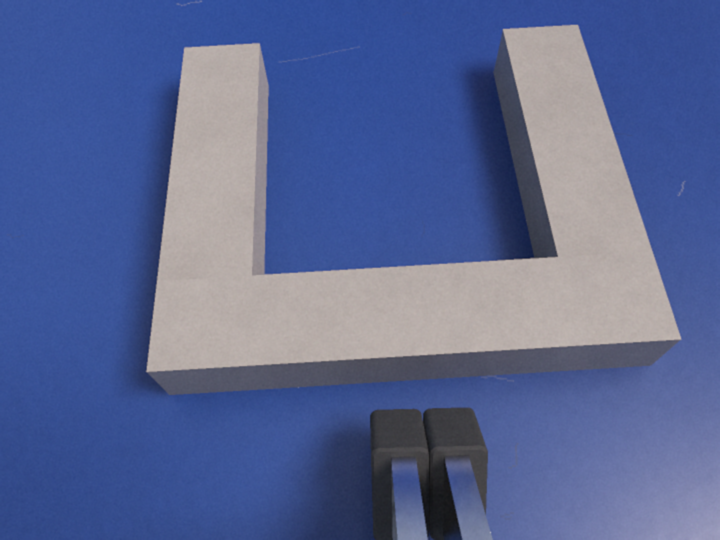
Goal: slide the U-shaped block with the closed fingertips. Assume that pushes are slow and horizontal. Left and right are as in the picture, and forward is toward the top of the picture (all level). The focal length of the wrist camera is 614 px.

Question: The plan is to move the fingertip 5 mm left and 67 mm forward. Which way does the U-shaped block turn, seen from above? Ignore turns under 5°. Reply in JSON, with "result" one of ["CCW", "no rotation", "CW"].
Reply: {"result": "no rotation"}

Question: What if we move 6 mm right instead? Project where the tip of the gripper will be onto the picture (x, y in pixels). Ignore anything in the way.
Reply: [451, 451]

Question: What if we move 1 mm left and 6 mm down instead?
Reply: [415, 459]

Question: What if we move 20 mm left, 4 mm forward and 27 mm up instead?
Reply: [310, 392]
